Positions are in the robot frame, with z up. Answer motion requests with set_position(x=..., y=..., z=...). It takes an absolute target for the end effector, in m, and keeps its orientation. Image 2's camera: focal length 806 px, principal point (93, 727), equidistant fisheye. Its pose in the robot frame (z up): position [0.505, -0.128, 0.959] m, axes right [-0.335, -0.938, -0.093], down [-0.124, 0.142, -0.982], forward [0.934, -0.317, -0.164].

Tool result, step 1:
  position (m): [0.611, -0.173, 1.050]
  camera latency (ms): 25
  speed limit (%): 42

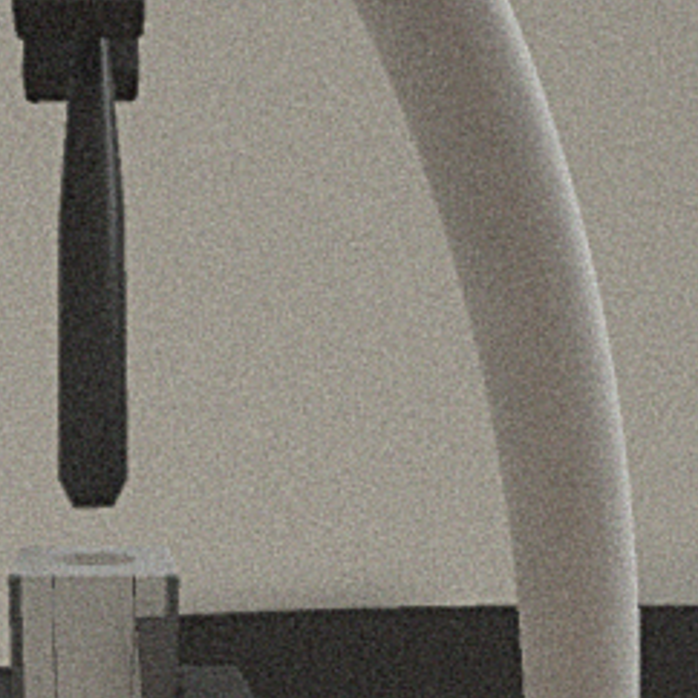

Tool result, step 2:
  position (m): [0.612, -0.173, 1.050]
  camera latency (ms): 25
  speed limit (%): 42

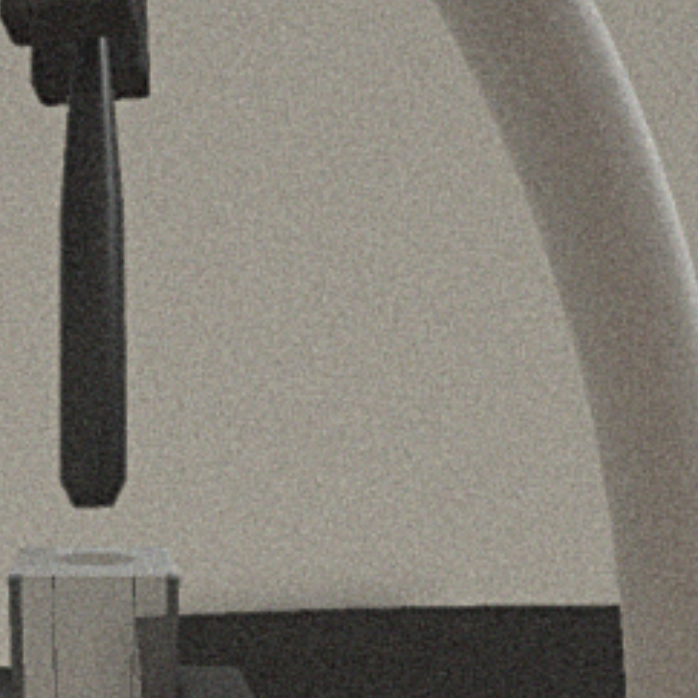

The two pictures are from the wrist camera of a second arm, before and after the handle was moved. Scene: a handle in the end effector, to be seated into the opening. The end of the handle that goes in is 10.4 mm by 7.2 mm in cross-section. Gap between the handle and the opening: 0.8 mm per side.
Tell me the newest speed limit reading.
42%

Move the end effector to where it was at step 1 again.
set_position(x=0.611, y=-0.173, z=1.050)
